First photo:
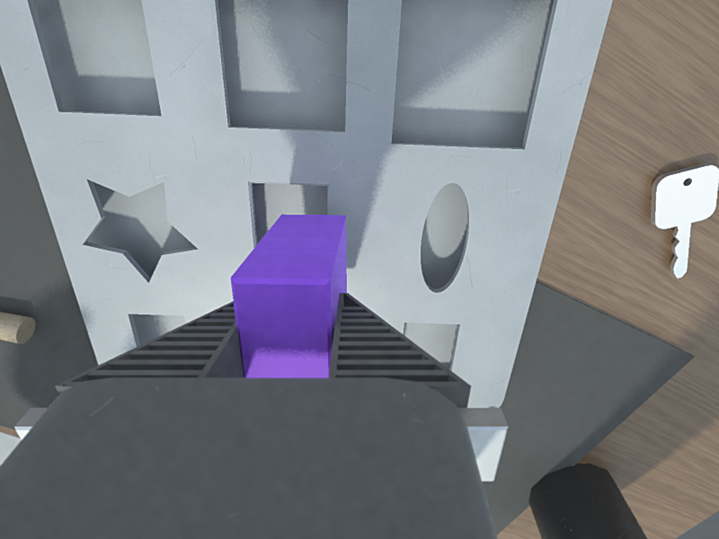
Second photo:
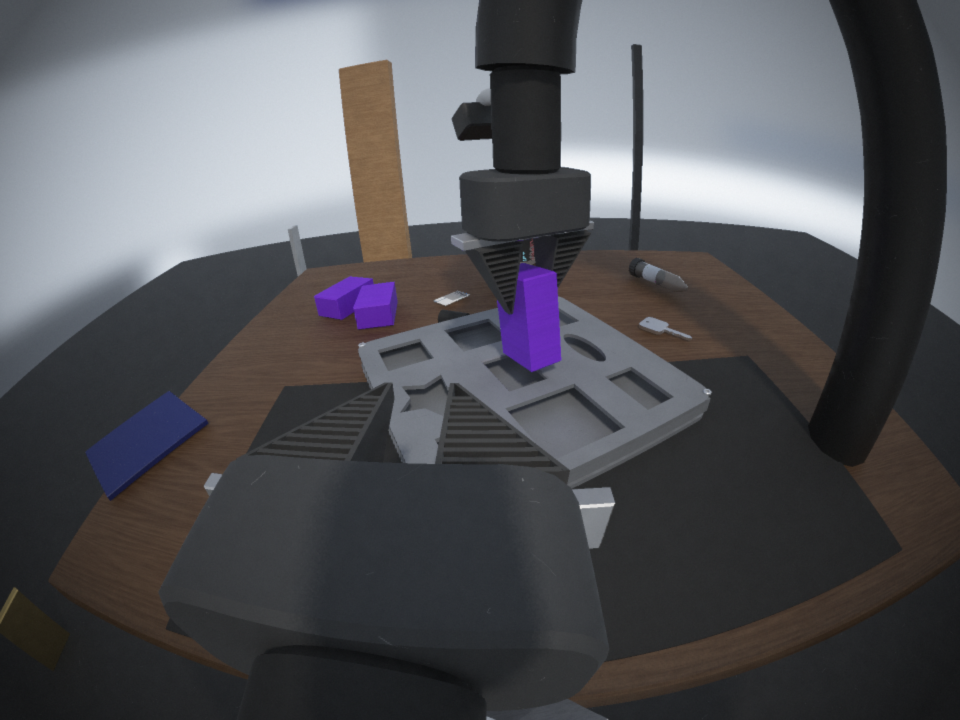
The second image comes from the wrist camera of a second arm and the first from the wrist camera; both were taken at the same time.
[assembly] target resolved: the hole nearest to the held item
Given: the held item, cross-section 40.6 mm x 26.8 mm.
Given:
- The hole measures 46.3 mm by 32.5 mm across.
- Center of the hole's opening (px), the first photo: x=291, y=235
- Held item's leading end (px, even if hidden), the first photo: x=315, y=259
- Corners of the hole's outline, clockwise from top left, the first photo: x=250, y=183, x=327, y=186, x=327, y=281, x=258, y=279
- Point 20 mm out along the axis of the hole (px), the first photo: x=283, y=255
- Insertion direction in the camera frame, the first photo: [0.01, -0.47, 0.88]
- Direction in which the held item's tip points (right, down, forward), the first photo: [0.03, -0.37, 0.93]
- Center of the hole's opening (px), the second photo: x=513, y=369
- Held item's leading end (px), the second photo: x=531, y=357
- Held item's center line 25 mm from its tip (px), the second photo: x=529, y=327
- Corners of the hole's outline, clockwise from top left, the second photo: x=482, y=361, x=517, y=351, x=547, y=377, x=509, y=390
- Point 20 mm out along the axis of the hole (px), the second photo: x=513, y=347
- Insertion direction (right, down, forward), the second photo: [0.06, 0.85, 0.52]
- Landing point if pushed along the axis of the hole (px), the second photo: x=531, y=368
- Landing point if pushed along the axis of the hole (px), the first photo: x=318, y=249

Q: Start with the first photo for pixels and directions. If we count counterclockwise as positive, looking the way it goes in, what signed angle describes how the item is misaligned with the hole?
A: 2°

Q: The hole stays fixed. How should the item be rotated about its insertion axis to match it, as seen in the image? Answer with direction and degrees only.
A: clockwise 2 degrees

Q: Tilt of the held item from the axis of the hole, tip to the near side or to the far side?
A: Far side

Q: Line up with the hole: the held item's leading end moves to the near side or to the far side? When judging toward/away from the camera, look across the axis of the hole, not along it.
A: Near side

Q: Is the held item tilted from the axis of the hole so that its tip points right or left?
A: Right
